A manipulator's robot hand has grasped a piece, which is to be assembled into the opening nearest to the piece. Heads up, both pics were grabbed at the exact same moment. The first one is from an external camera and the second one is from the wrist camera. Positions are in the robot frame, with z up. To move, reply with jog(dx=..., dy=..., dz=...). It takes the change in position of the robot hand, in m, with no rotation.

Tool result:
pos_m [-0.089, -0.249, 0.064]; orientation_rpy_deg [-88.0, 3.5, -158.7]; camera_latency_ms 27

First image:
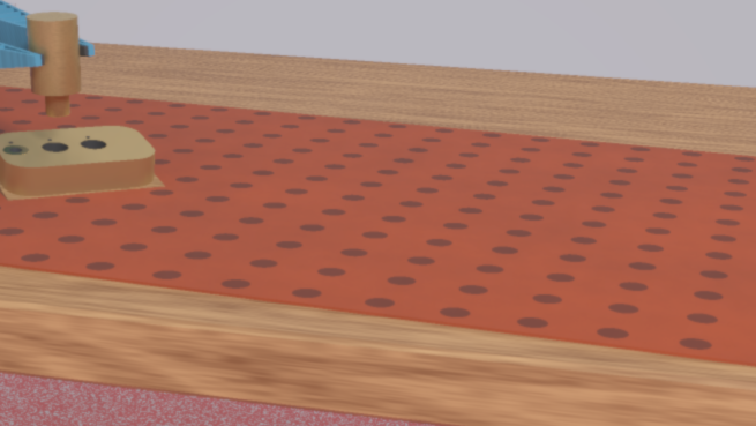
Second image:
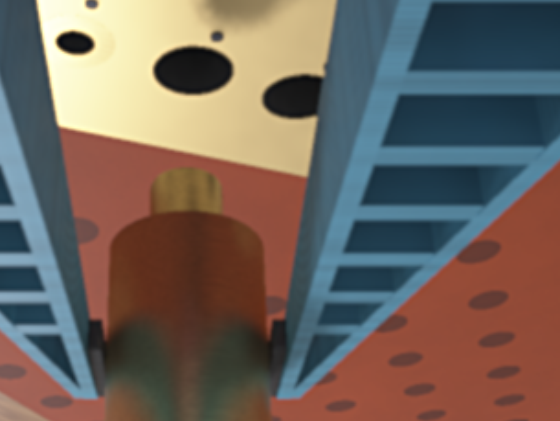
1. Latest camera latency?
27 ms
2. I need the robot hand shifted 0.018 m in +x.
jog(dx=0.018, dy=0.000, dz=0.000)
